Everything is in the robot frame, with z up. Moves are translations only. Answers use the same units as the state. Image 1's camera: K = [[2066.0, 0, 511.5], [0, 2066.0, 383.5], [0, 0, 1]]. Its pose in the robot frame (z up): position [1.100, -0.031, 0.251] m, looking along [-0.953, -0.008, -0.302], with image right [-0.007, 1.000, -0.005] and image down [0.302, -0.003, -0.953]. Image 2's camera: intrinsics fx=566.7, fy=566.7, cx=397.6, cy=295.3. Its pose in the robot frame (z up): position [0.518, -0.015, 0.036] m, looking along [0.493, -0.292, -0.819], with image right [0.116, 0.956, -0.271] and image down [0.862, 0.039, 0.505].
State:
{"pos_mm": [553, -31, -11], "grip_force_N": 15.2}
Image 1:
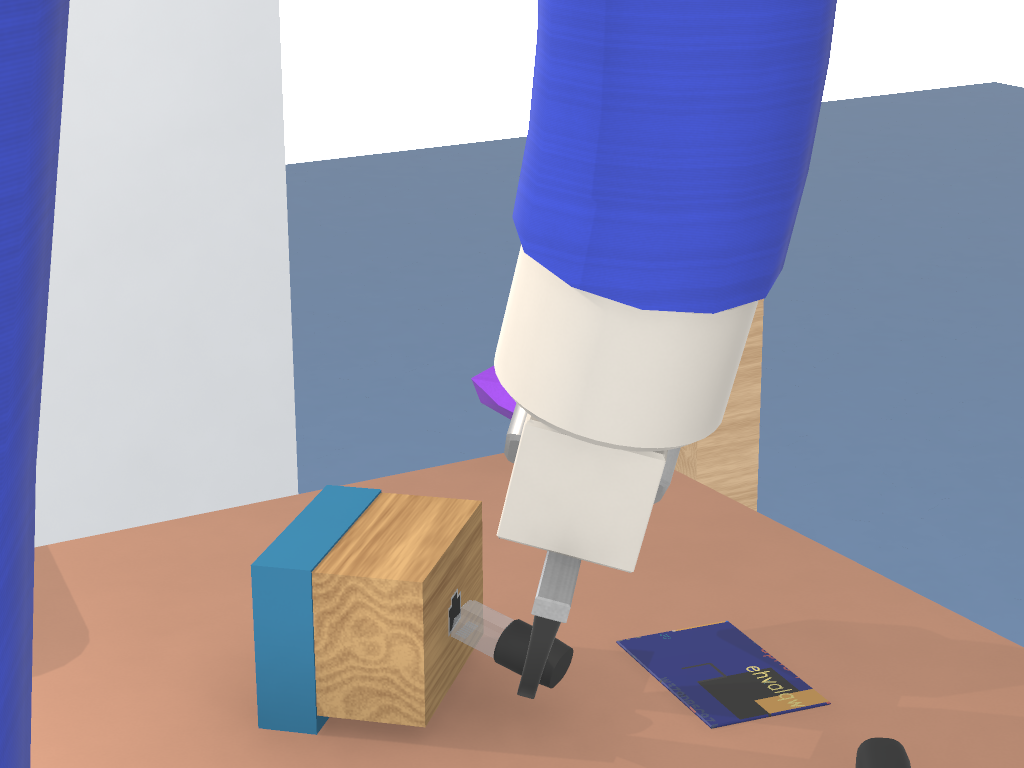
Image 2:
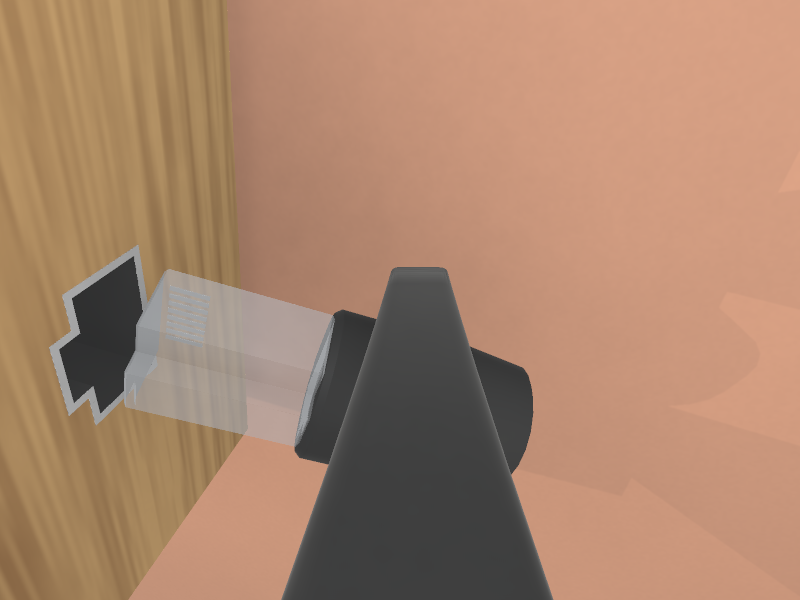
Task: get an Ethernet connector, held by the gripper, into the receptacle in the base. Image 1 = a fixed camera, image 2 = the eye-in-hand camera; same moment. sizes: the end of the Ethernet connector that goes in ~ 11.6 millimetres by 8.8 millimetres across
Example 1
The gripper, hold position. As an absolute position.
[553, -31, -11]

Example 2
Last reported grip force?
15.2 N
